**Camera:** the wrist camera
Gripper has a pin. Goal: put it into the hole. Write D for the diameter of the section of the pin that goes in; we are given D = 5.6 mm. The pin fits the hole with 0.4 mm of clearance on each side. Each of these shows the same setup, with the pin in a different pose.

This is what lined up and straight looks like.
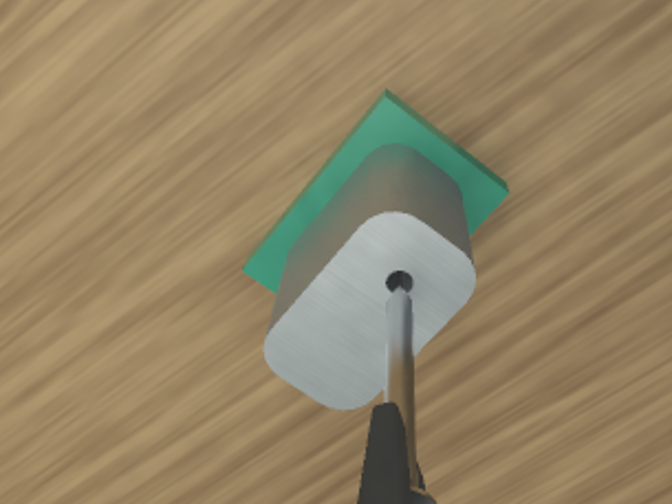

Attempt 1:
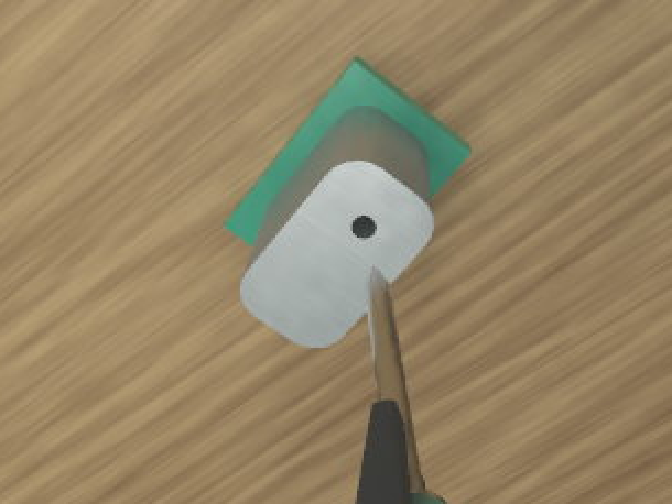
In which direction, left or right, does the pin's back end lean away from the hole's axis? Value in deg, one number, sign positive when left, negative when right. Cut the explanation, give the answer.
-6
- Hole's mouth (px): (363, 227)

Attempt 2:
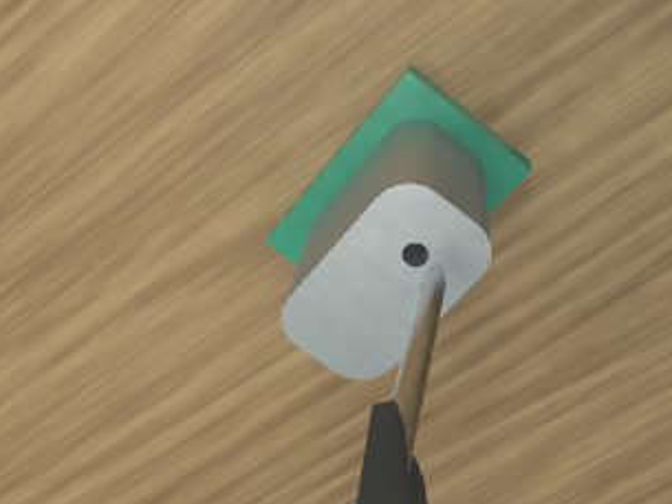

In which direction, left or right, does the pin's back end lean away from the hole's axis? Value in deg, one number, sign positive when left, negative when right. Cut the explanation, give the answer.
6
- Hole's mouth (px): (415, 254)

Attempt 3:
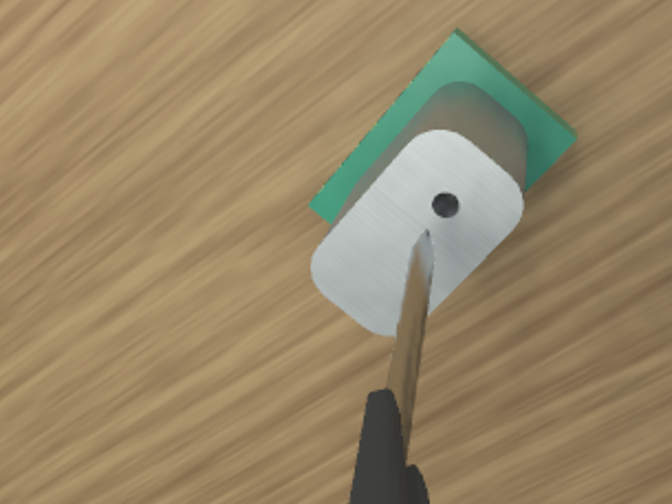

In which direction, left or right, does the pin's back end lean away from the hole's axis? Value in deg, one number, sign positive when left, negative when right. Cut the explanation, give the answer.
-6
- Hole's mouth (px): (445, 205)

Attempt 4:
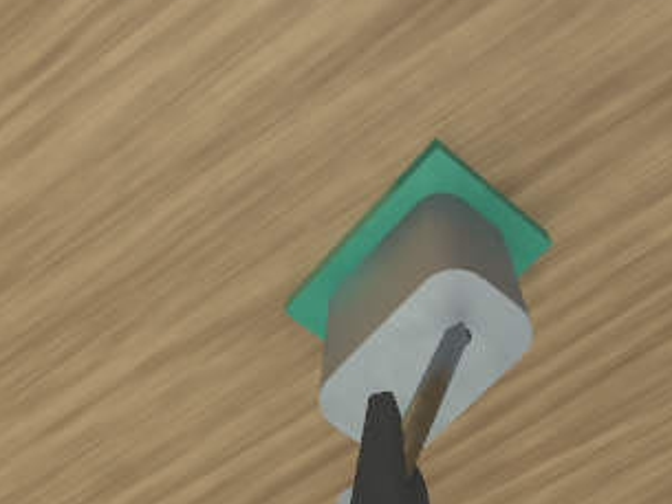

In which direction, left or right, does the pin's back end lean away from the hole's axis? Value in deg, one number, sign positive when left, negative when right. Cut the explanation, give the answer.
14
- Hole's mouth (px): (457, 337)

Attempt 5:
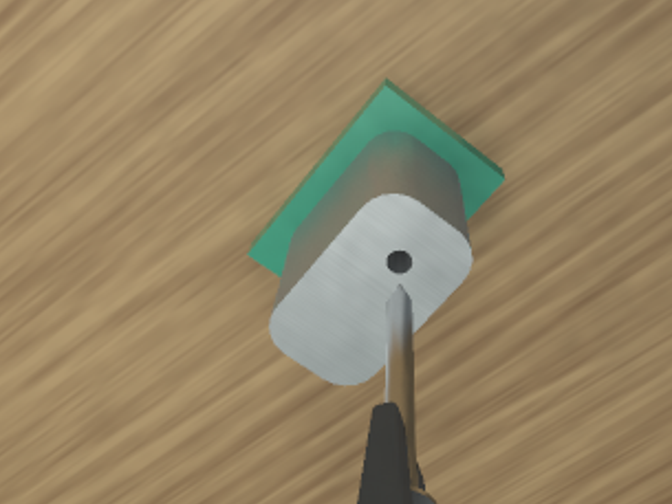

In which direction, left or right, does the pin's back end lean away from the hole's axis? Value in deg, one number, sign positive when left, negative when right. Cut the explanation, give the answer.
0
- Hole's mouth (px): (399, 262)

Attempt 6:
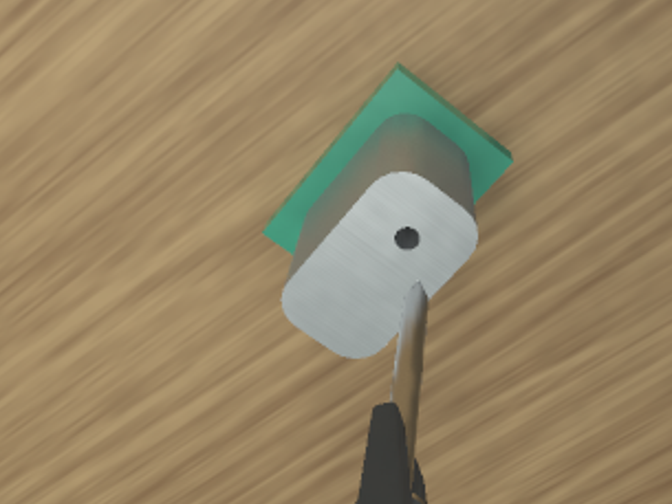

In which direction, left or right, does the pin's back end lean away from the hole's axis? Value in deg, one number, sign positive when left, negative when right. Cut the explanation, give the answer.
3
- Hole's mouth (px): (407, 238)
